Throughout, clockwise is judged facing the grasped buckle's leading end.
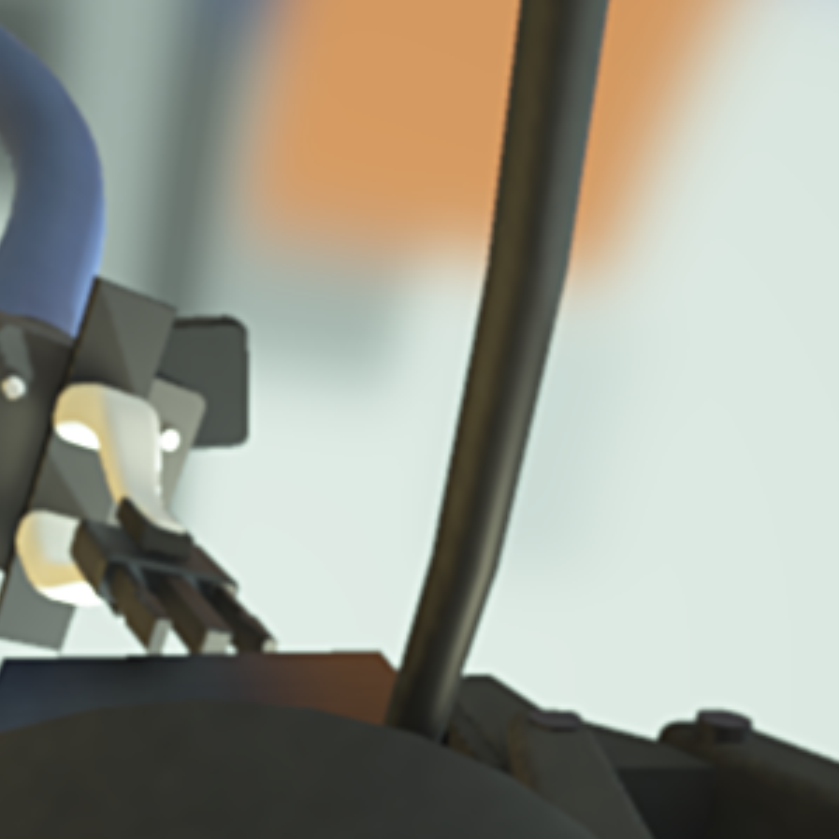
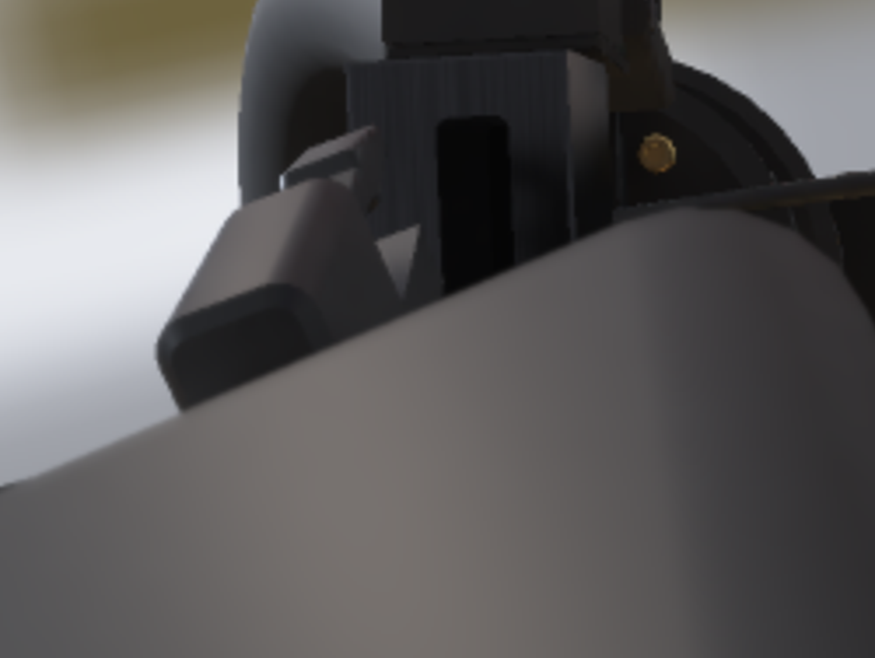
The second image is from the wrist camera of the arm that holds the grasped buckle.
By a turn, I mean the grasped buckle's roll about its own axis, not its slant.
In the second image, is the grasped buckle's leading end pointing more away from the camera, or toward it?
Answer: Away
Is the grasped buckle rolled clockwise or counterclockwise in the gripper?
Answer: Counterclockwise
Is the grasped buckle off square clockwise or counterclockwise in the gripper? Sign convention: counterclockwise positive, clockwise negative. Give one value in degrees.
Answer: +2.6
